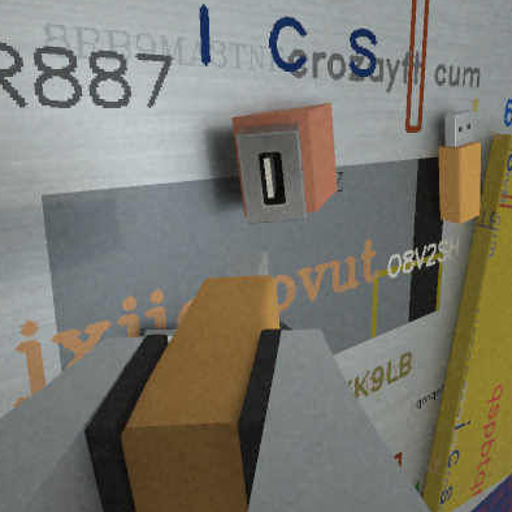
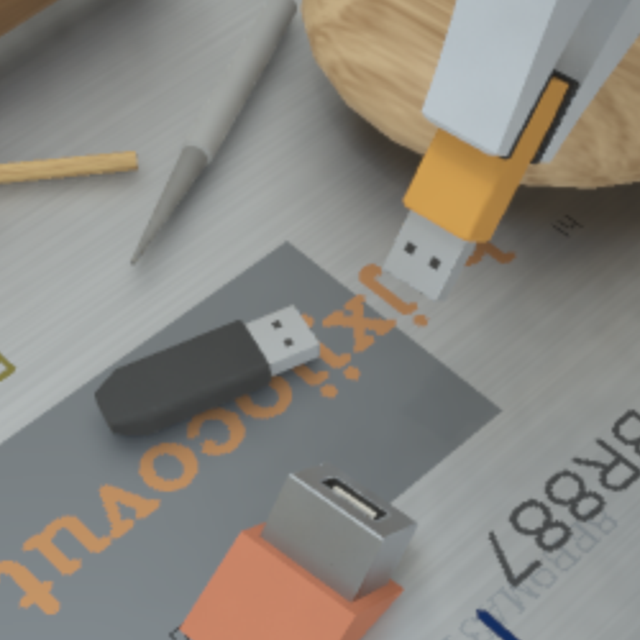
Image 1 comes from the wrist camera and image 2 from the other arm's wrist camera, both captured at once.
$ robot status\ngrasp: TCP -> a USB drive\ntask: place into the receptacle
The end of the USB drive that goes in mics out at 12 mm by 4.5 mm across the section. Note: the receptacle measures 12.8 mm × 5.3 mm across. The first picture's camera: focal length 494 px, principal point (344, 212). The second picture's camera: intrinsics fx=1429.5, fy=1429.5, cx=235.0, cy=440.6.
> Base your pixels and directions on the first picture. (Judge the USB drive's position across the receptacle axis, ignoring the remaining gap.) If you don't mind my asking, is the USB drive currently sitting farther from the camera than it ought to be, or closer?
farther
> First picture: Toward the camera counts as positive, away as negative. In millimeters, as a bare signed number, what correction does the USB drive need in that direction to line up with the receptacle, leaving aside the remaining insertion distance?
8
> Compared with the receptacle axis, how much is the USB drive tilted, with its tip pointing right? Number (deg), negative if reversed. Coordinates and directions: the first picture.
3
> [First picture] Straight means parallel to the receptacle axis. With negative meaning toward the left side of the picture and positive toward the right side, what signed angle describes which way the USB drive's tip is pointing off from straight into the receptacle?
+3°
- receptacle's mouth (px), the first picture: (272, 178)
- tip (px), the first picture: (256, 283)
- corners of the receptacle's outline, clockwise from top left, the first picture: (258, 153), (280, 151), (286, 203), (264, 205)
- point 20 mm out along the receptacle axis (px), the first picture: (266, 202)
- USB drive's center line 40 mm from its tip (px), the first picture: (191, 480)
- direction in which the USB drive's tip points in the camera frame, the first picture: [-0.03, -0.30, 0.95]
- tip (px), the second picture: (413, 284)
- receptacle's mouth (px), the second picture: (354, 498)
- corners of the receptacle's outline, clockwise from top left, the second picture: (320, 482), (334, 477), (389, 514), (375, 520)
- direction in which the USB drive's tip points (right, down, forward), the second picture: [-0.40, 0.84, 0.37]
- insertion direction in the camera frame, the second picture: [-0.37, 0.84, 0.41]
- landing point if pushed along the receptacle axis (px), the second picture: (323, 473)
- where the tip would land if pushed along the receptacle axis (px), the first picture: (271, 212)
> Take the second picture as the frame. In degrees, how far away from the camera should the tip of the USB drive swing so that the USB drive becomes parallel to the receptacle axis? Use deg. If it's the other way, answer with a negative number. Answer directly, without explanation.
3
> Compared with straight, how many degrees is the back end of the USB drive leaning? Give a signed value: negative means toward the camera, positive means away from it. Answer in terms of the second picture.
+3°
